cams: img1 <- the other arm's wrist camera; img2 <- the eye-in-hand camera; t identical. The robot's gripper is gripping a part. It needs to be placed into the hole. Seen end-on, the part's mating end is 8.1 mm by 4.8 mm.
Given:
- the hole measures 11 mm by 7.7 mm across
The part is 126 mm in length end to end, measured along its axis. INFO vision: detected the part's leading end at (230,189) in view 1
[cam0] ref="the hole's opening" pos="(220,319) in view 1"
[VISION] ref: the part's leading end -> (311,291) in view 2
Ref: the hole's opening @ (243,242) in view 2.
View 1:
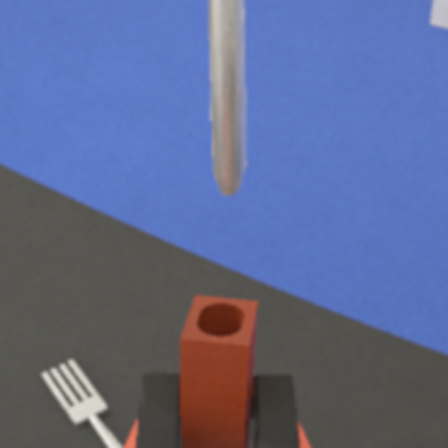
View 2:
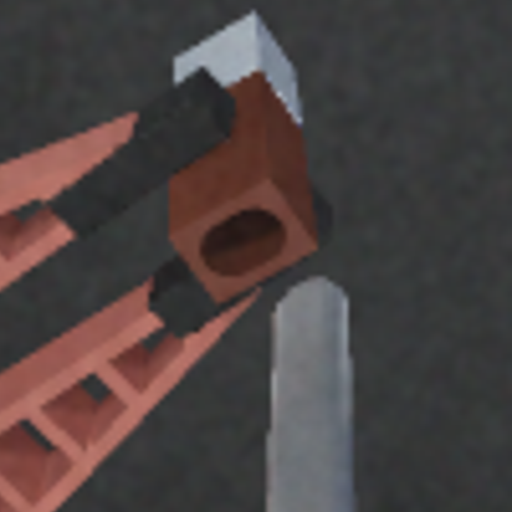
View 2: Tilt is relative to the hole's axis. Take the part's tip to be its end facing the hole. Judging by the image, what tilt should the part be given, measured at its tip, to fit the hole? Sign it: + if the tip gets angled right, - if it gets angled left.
-3°
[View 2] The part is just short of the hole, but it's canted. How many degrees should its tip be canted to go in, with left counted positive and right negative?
+3°
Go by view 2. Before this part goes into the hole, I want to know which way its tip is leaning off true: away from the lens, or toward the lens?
Away from the lens
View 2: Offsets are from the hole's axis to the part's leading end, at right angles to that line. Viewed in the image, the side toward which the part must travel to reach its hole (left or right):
Left
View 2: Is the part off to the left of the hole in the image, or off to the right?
It's off to the right.
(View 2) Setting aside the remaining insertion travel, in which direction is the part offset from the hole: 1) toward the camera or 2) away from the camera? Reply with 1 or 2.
1
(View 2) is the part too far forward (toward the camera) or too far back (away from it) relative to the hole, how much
too far forward, 4.0 mm
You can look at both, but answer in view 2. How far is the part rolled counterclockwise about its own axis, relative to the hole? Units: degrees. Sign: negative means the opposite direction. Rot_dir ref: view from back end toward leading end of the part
-6
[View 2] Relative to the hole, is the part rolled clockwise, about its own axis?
Yes
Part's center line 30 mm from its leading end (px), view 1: (226,14)
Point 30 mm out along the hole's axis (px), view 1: (226,153)
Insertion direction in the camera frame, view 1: [-0.05, 0.97, 0.24]
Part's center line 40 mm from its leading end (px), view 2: (310,495)
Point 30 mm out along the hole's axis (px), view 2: (250,372)
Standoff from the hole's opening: 2.07 cm
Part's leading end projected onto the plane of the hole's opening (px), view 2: (301,208)
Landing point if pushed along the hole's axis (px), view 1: (226,295)
